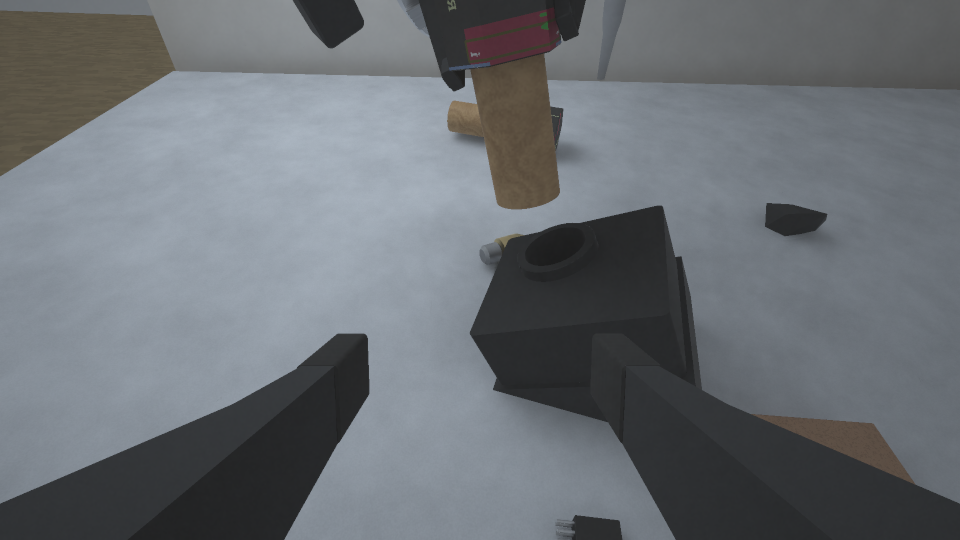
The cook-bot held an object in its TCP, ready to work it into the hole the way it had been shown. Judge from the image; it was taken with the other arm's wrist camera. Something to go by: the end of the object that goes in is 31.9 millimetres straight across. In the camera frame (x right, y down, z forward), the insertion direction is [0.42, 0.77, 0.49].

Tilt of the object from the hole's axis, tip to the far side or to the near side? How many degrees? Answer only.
near side, 1 degree

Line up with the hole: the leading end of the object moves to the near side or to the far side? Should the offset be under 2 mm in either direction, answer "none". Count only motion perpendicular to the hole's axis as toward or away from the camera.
none

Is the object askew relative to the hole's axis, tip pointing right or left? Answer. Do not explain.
left

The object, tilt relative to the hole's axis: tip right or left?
left
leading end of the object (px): (527, 195)
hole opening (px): (554, 245)
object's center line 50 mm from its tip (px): (511, 90)
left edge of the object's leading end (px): (496, 202)
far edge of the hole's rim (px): (548, 231)
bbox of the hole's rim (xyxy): [524, 227, 585, 265]
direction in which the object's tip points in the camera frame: [0.20, 0.84, 0.50]
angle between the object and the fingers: 57 degrees
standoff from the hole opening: 0.032 m
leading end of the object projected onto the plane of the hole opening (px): (549, 246)
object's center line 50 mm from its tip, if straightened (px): (487, 99)
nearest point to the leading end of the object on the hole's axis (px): (532, 194)
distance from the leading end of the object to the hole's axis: 0.003 m
